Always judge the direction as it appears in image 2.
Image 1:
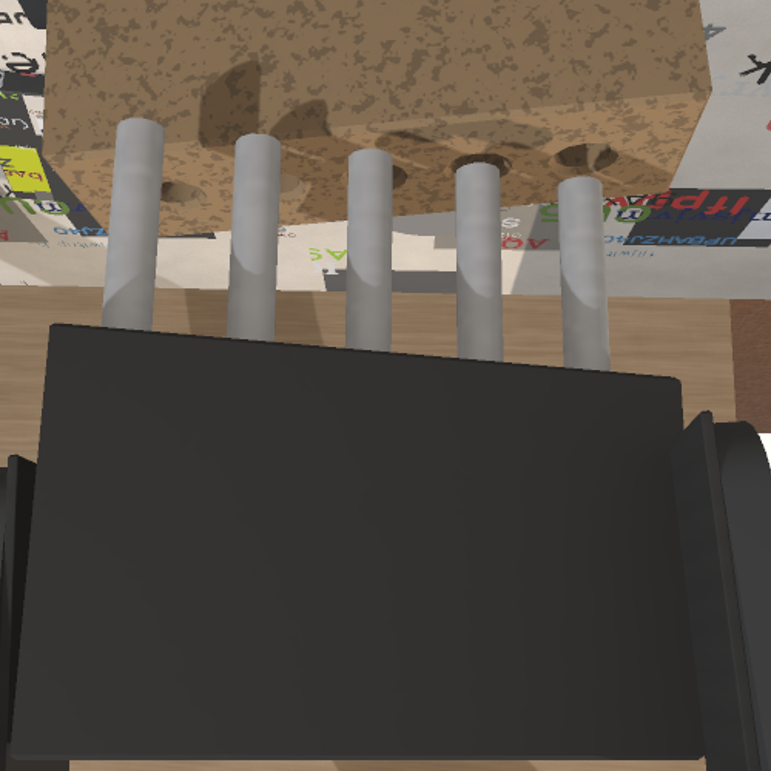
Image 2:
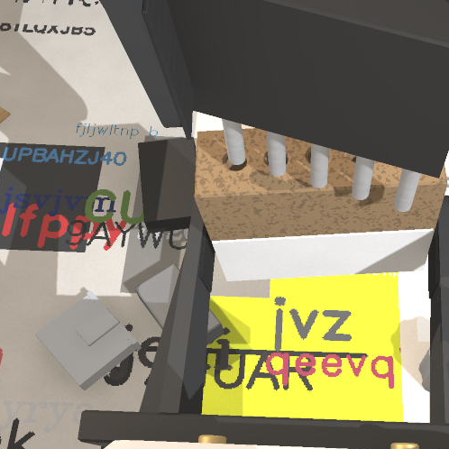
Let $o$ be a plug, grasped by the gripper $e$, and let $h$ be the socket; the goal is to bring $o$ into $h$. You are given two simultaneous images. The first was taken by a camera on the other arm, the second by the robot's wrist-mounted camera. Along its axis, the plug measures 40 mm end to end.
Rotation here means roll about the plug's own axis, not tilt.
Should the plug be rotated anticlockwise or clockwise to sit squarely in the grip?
anticlockwise
